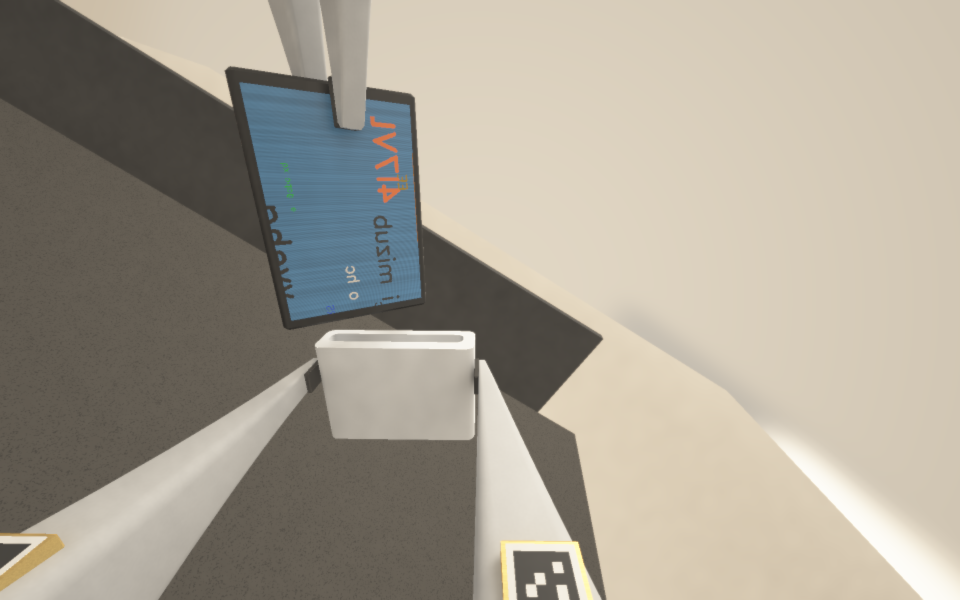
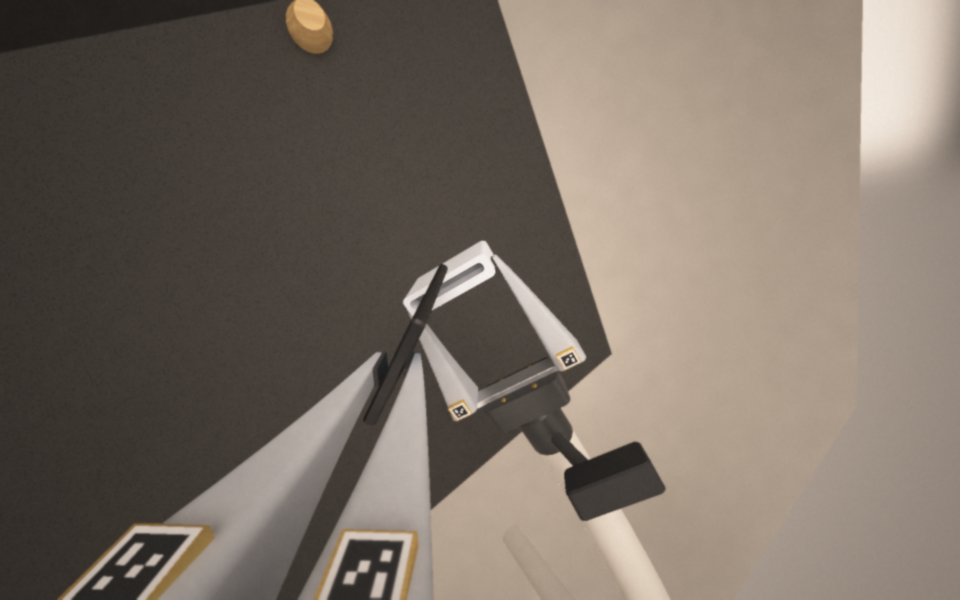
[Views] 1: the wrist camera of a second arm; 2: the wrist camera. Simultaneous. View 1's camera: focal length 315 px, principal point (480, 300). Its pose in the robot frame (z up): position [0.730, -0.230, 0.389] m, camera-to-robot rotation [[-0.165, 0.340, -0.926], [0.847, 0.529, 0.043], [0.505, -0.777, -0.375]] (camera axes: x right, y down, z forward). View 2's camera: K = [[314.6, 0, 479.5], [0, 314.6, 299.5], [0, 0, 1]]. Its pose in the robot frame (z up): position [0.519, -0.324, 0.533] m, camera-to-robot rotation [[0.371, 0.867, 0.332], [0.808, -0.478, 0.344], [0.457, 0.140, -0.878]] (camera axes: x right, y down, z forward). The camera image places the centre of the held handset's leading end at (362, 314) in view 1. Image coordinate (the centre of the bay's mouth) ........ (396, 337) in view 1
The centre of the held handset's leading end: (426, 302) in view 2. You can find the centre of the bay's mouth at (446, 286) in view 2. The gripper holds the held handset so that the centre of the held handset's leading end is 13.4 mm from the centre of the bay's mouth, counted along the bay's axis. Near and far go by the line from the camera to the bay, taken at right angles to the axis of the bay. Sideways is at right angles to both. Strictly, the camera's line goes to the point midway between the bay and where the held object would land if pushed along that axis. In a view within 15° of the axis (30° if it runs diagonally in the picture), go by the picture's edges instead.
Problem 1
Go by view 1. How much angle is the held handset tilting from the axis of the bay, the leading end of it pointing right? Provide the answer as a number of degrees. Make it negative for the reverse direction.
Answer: 0
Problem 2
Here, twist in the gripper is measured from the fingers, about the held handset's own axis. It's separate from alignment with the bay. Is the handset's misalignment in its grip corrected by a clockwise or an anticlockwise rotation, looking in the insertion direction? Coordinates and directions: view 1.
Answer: Anticlockwise
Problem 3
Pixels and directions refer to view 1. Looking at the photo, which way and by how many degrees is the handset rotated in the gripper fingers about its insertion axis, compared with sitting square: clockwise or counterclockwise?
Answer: clockwise, 26°
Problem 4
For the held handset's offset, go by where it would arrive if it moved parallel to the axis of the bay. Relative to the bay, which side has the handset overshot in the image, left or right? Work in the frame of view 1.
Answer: Left
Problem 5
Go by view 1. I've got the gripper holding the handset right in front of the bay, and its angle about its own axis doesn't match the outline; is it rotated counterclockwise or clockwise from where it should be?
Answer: It's rotated 32° counterclockwise from where it should be.
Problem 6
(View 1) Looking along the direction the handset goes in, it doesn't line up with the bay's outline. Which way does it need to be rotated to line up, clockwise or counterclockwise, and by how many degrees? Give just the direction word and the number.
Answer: clockwise 32
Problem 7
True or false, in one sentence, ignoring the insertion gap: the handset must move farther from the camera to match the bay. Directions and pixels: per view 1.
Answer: False, it must not move farther from the camera.
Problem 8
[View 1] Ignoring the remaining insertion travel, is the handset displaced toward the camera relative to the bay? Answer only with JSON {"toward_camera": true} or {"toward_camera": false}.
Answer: {"toward_camera": false}
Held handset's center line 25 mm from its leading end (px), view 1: (356, 268)
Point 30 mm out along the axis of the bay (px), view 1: (391, 284)
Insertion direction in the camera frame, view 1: [-0.01, 0.94, 0.35]
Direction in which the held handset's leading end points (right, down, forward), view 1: [-0.01, 0.94, 0.35]
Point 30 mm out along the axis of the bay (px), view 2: (441, 299)
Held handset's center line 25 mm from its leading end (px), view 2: (420, 314)
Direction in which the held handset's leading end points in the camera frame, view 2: [0.01, -0.36, 0.93]
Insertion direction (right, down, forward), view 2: [0.01, -0.36, 0.93]
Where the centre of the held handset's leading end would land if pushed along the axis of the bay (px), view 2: (429, 296)
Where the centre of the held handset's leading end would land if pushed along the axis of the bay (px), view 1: (365, 337)
